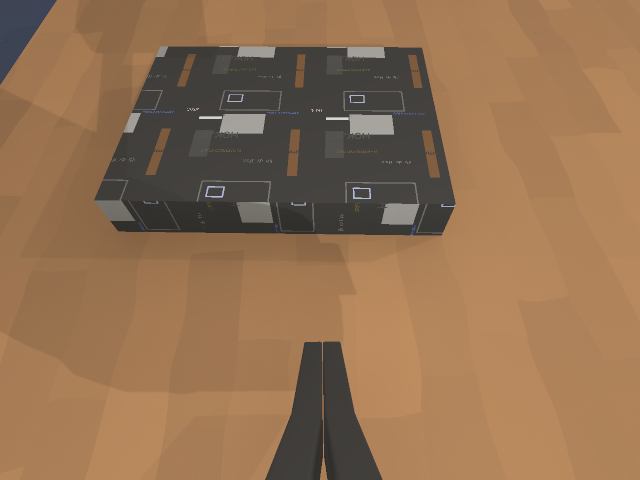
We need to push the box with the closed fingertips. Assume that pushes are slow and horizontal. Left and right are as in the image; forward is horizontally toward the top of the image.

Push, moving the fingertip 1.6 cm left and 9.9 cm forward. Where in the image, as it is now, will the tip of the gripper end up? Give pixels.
(285, 132)

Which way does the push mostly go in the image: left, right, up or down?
up

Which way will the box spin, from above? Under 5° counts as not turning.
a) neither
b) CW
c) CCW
a

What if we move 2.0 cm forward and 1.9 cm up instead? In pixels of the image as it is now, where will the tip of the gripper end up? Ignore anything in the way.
(322, 270)

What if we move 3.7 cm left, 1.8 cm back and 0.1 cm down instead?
(184, 431)

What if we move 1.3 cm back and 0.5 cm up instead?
(322, 407)
